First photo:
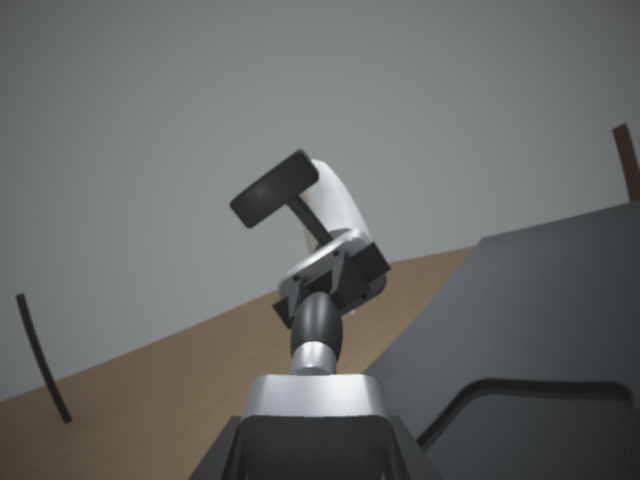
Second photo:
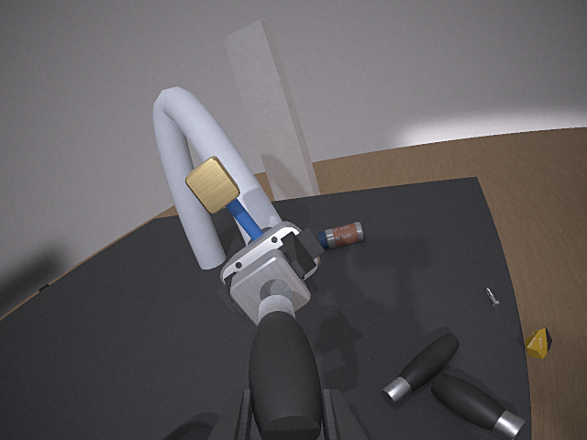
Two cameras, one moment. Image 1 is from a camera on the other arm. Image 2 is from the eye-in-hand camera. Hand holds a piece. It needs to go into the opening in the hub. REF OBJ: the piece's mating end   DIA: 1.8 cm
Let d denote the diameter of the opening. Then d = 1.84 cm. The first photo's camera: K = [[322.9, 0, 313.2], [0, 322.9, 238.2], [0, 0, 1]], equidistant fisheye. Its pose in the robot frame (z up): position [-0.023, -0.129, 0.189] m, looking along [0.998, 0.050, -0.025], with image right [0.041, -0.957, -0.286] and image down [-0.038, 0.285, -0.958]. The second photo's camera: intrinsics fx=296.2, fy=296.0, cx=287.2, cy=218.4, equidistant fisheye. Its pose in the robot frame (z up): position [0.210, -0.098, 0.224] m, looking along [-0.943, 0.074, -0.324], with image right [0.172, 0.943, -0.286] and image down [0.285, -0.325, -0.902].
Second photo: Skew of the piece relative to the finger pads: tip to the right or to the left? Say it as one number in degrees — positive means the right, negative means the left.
-4

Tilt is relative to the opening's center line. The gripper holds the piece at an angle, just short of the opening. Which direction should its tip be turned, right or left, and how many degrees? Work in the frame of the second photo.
Left, 3 degrees

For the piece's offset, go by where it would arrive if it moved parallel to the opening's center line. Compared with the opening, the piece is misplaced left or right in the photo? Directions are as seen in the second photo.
Left

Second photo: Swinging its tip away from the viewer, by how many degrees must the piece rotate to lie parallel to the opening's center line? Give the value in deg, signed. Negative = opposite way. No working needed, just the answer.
1

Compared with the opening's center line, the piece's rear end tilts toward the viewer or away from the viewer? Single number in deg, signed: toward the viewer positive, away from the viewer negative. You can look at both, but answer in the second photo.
-1
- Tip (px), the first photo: (311, 385)
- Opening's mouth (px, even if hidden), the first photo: (305, 419)
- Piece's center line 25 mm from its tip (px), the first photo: (315, 352)
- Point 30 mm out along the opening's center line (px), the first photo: (307, 369)
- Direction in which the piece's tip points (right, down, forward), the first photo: [-0.05, 0.17, -0.98]
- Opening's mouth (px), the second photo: (275, 293)
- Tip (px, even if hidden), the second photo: (275, 309)
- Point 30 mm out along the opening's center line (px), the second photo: (281, 318)
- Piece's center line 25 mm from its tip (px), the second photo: (278, 336)
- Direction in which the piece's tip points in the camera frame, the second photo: [-0.09, -0.19, 0.98]
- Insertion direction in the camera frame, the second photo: [-0.13, -0.15, 0.98]
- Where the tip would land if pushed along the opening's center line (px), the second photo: (272, 295)
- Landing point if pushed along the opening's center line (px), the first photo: (311, 419)

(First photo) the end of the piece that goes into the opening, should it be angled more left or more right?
right

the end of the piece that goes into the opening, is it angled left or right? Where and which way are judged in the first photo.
left

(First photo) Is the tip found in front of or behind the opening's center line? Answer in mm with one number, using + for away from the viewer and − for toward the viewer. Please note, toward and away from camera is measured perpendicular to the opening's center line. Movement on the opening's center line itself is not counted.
-0.2

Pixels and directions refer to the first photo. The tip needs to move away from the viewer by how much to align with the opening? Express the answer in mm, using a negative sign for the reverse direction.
0.2
